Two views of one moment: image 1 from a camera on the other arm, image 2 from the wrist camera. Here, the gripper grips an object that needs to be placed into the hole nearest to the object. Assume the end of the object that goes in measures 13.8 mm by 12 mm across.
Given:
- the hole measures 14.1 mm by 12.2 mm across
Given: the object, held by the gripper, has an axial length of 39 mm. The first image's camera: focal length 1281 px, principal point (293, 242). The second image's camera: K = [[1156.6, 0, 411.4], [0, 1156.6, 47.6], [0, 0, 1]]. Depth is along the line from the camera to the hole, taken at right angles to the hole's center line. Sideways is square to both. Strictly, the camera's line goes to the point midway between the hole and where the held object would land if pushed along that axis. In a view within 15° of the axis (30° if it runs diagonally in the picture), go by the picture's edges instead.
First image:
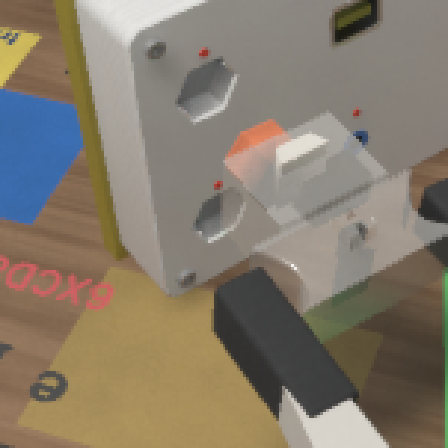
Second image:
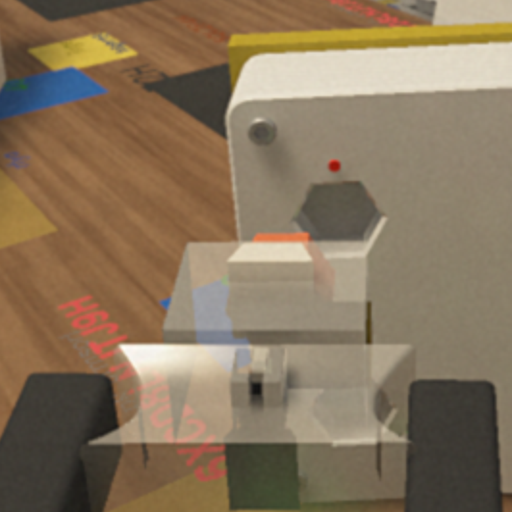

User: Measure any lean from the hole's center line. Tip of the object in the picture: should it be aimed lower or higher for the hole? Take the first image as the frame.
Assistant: lower
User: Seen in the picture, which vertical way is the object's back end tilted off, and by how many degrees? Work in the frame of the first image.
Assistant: Down, 3.9°
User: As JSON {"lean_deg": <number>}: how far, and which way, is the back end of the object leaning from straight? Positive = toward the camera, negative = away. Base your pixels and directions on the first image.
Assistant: {"lean_deg": -5.2}
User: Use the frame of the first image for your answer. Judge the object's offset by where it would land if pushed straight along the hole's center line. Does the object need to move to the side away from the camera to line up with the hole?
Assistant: Yes
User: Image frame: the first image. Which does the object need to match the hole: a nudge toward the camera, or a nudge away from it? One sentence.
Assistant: It needs a nudge away from the camera.
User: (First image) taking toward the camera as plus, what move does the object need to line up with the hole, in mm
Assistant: -8 mm
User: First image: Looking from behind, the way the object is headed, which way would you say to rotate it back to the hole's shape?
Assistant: Counterclockwise.
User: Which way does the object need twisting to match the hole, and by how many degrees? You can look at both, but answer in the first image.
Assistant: Counterclockwise, 2.6°
